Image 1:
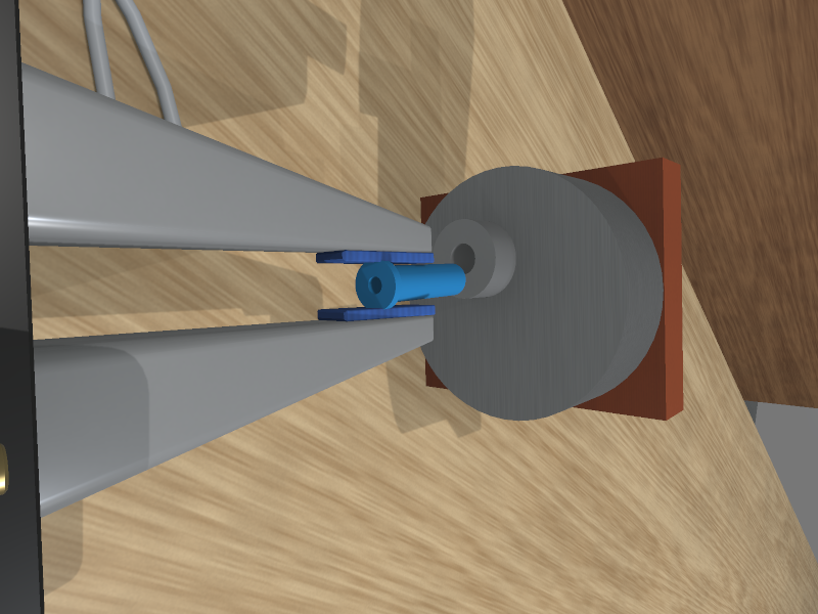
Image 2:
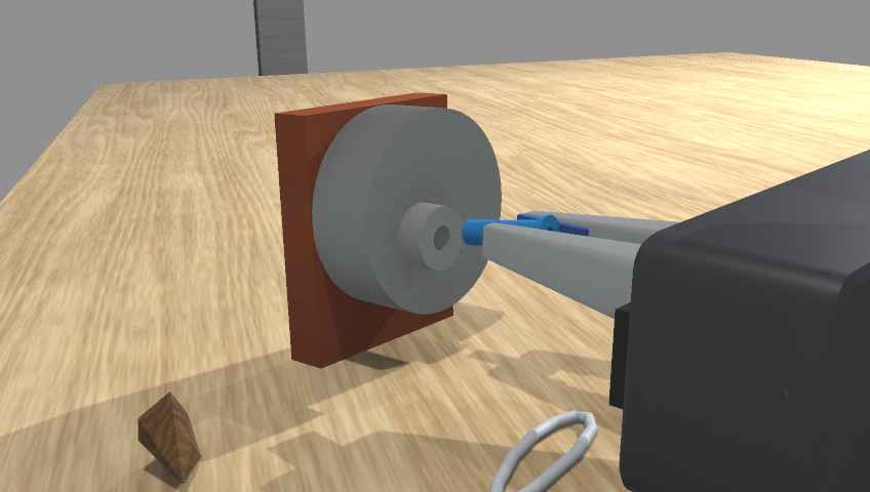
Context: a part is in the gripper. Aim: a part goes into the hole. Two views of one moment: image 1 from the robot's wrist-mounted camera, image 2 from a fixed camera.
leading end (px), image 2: (469, 232)
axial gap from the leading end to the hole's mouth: 7 mm
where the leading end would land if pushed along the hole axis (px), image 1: (468, 278)
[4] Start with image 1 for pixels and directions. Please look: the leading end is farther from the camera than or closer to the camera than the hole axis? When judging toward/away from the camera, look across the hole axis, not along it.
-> closer
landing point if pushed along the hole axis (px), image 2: (452, 229)
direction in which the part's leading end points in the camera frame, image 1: [0.58, -0.07, 0.81]
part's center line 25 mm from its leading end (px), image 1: (388, 284)
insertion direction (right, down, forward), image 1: [0.68, -0.05, 0.74]
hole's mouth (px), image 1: (462, 259)
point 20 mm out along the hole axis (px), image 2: (493, 247)
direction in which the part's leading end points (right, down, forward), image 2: [-0.76, -0.01, 0.65]
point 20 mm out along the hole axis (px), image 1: (409, 258)
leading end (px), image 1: (451, 279)
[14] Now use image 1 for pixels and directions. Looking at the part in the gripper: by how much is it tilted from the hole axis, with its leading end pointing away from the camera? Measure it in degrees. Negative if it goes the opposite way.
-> 7
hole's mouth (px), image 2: (442, 238)
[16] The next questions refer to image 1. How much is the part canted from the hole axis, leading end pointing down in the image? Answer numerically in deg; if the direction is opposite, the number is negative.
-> -1
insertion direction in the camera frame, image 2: [-0.76, -0.14, 0.64]
